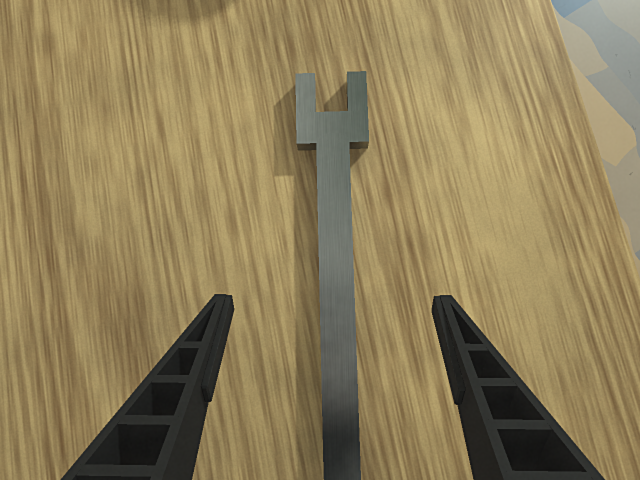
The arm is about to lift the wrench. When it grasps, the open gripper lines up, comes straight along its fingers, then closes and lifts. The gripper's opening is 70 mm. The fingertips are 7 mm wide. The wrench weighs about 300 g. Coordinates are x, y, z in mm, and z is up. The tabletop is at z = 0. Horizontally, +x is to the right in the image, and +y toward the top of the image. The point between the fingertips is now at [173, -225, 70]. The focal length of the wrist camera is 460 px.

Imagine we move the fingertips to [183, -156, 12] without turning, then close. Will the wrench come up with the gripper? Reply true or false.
false

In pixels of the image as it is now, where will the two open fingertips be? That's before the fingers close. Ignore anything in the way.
[281, 167] and [421, 166]

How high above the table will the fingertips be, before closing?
12 mm

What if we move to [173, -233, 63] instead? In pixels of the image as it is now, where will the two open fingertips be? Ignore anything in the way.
[236, 323] and [429, 325]

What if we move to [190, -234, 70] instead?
[278, 328] and [480, 329]

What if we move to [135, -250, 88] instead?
[96, 382] and [322, 384]

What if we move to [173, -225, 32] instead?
[252, 304] and [413, 305]
